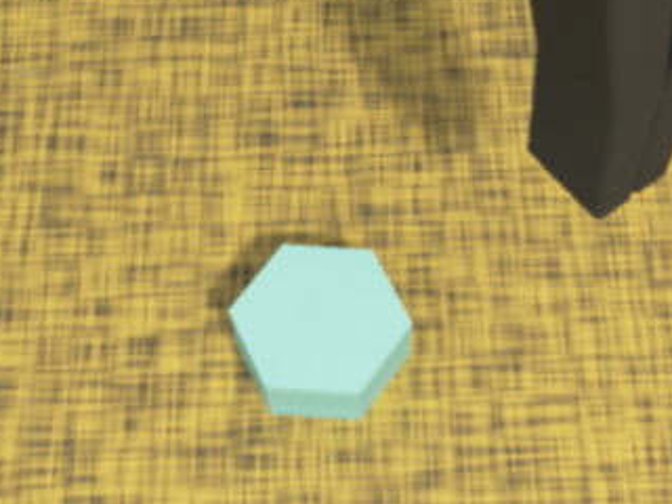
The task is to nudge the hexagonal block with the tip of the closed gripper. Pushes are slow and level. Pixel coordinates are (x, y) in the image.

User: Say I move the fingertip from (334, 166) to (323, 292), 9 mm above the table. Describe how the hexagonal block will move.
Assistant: It slides along with almost no turn.
